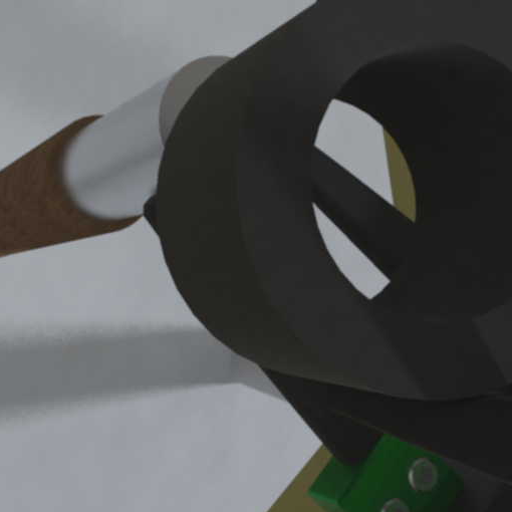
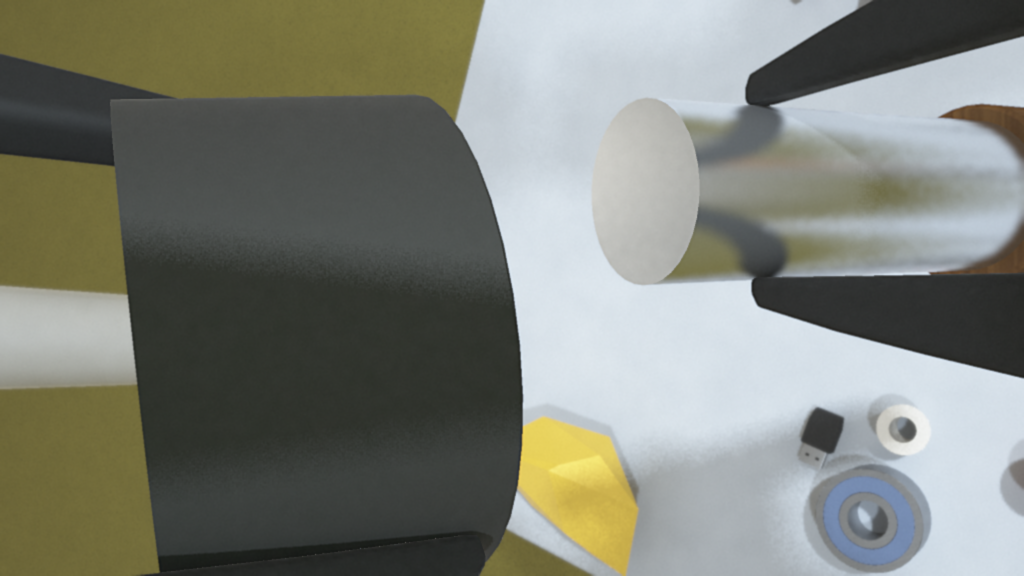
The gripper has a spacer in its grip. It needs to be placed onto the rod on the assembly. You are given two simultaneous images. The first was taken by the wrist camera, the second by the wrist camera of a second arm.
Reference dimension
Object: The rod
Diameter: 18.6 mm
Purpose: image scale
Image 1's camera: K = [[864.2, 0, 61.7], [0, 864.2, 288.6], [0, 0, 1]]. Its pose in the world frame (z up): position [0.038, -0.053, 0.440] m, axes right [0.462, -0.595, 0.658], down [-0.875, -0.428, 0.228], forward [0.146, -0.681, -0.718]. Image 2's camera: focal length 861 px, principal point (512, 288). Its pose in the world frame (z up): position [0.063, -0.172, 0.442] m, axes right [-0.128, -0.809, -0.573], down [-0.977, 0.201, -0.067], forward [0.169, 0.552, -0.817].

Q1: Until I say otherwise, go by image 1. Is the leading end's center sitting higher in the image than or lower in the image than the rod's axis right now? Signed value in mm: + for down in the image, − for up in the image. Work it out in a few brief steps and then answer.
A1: Leading end at (317, 206), rod at (221, 123)
Gap along the axis ≈ 25.8 mm
Pushed straight on, it lands at (209, 226)
Its miss has a component of 94.7 px down in the image
Scale that way ≈ 7.37 px/mm
Offset = 94.7 / 7.37 = 12.8 mm
Answer: 12.8
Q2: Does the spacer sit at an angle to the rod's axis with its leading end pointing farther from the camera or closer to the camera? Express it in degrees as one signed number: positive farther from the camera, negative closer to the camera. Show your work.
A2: Leading end at (317, 206)
20 mm back along its center line: (433, 183)
If it were straight, that would be at (450, 182)
The difference has a component of 16.6 px closer to the camera
At about 9.91 px/mm, that's 16.6 / 9.91 = 1.7 mm
Its back end leans asin(1.7 / 20) = 5° that way, so its leading end points farther from the camera
Answer: 5
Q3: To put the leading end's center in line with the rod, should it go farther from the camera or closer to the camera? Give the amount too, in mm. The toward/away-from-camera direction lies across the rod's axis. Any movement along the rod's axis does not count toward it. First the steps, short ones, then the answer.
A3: Image 1: leading end at (317, 206), rod at (221, 123)
Image 2: leading end at (430, 330), rod at (640, 192)
Let g be the gap along the axis, d the offset away from image 1's camera, and s the offset downward in image 1
s ≈ 12.8 mm
In image 1 it looks 6.1 mm out along the axis: 0.48 g + 0.87 d - 0.09 s = 6.1
In image 2 it looks 16.1 mm out along the axis: 0.82 g - 0.25 d - 0.51 s = 16.1
Solving: g = 25.8 mm, d = -5.9 mm
Answer: Farther, 5.9 mm
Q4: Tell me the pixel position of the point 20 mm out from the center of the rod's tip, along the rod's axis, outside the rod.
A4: (302, 89)
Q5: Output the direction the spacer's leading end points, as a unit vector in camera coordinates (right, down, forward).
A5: [-0.20, 0.00, 0.98]
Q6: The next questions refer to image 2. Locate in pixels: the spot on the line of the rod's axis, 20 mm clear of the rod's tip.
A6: (455, 190)
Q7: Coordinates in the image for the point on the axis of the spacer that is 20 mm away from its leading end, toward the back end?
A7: (157, 365)
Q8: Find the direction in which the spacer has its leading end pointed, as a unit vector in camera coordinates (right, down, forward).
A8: [0.92, -0.10, 0.39]
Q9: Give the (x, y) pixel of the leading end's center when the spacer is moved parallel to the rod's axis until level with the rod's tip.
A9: (693, 313)
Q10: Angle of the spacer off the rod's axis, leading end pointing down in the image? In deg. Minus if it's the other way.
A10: -4
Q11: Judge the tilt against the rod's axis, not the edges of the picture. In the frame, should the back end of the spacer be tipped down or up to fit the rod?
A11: up
